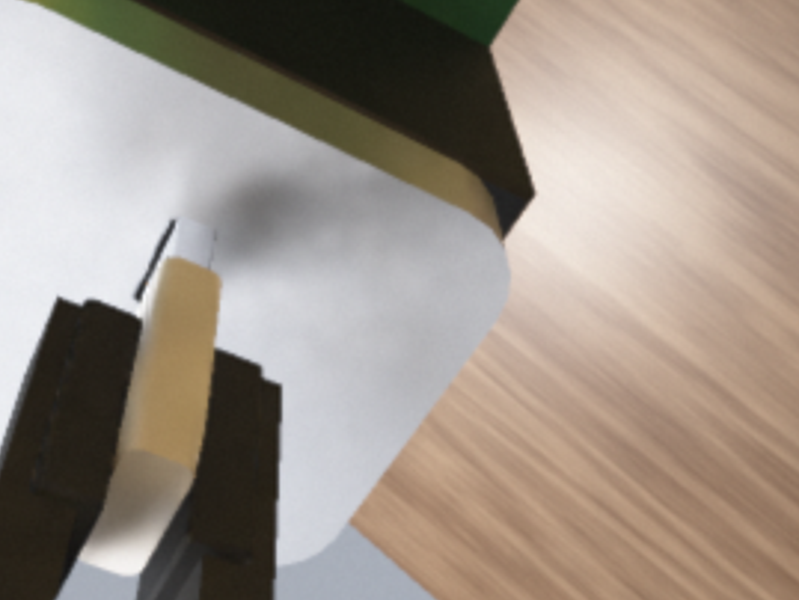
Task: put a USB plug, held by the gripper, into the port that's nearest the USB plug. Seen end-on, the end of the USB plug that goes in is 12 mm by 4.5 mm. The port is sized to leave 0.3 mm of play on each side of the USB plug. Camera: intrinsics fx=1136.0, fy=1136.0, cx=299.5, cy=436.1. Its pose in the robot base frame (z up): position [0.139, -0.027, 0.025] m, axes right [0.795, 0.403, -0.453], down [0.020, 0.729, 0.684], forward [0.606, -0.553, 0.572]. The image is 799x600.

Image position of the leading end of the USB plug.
(179, 262)
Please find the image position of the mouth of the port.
(171, 268)
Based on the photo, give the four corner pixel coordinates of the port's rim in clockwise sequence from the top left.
(171, 218), (211, 235), (170, 314), (132, 298)
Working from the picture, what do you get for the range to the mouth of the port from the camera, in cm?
14.0 cm
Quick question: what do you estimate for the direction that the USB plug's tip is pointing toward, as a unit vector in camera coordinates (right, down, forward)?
[0.01, -0.64, 0.77]
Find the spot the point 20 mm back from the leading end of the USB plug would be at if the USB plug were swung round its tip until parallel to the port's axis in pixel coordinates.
(161, 362)
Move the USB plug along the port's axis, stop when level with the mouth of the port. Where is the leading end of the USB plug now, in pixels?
(181, 250)
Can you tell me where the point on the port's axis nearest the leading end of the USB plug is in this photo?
(168, 280)
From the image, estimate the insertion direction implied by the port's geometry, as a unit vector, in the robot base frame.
[0.46, -0.89, 0.00]
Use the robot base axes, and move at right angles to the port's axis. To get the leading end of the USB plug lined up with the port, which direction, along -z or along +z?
+z
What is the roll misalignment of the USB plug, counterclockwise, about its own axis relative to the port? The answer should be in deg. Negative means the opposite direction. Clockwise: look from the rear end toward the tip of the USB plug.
1
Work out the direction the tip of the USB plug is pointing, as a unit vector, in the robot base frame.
[0.47, -0.89, 0.00]
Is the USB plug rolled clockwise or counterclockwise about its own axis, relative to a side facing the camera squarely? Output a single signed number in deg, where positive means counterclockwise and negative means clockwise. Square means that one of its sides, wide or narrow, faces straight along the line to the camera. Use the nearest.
-13
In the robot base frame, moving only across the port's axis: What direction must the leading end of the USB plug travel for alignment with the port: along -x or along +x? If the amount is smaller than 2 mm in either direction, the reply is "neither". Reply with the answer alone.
neither
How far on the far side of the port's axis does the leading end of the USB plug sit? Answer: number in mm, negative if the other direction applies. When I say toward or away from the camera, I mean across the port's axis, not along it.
-2.7
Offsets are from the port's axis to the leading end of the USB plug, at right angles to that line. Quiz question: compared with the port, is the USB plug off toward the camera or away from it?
Toward it
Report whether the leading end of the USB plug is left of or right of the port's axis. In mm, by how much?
0.8 mm right
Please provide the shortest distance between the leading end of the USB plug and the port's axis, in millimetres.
2.8
